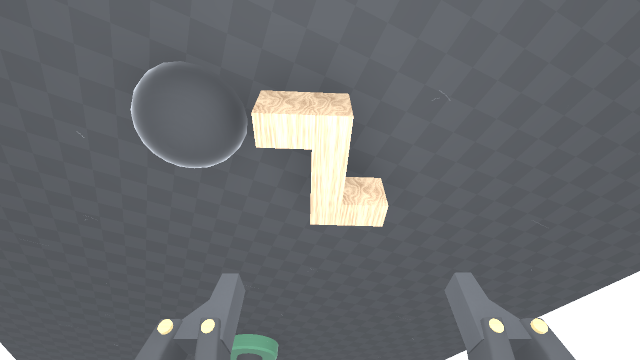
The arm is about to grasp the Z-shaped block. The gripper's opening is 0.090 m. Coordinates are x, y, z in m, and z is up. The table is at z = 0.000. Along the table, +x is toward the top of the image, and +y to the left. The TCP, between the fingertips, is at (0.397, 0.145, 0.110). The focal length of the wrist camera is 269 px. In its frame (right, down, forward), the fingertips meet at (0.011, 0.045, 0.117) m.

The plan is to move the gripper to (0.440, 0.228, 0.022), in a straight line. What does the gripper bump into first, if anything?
The Z-shaped block

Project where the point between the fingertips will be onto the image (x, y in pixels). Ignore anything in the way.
(197, 103)

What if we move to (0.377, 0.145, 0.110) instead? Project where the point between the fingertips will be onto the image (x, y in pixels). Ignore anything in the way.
(342, 303)

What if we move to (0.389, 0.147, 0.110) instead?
(340, 292)
